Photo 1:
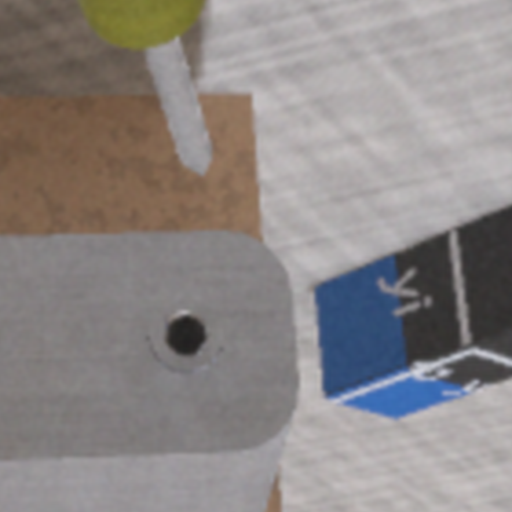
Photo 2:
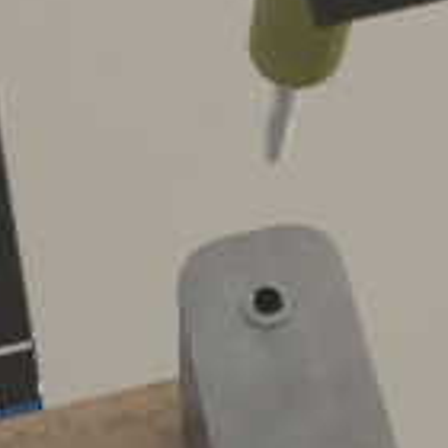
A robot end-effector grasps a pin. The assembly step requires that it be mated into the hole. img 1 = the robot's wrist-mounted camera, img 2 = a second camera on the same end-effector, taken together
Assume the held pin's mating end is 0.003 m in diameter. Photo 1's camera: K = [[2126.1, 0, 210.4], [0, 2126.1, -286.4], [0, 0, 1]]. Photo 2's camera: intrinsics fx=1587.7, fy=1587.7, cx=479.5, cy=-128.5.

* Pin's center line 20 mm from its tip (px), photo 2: (284, 100)
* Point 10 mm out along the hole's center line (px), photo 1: (191, 298)
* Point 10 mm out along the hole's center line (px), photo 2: (270, 265)
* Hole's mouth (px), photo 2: (268, 299)
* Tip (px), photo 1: (202, 173)
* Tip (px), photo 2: (270, 163)
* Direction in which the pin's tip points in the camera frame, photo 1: [0.13, 0.58, 0.81]
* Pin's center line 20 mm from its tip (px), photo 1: (171, 76)
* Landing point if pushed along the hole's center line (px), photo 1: (180, 322)
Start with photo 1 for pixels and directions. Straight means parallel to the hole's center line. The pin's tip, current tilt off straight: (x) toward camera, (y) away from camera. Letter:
y
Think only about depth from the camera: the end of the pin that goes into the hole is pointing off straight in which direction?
Away from the camera
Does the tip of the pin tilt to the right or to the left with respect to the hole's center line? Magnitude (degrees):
Right, 11°
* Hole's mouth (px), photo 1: (186, 333)
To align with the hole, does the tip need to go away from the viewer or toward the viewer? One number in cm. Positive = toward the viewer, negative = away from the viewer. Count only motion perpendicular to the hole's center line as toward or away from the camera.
+0.10
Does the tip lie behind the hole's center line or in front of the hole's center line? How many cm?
Behind, 0.10 cm
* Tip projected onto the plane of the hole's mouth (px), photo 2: (260, 304)
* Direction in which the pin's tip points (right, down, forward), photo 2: [-0.19, 0.51, 0.84]
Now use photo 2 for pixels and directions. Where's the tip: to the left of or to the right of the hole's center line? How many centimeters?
Left, 0.10 cm
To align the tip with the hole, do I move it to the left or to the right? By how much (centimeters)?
Right, 0.10 cm
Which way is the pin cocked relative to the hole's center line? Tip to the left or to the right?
Left
